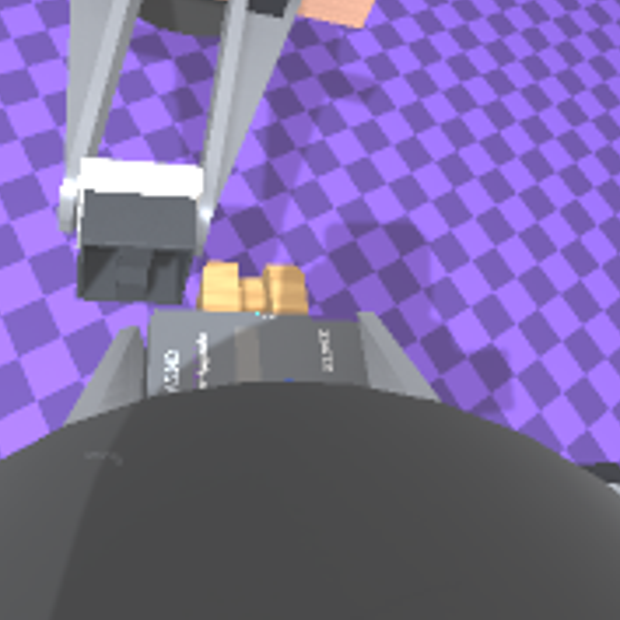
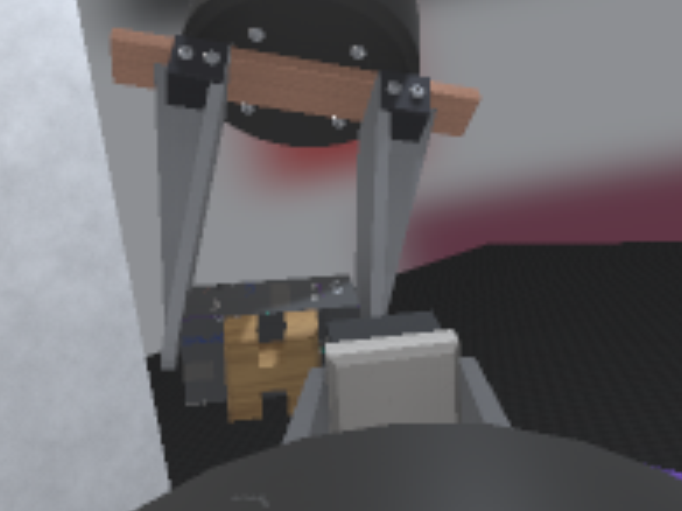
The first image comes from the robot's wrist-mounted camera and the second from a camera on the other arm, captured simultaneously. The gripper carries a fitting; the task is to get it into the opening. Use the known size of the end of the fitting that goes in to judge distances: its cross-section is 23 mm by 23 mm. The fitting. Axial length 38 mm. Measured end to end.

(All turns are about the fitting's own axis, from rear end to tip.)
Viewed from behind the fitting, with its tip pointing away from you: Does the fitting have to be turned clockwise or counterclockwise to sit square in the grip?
counterclockwise
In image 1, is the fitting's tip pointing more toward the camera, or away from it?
away
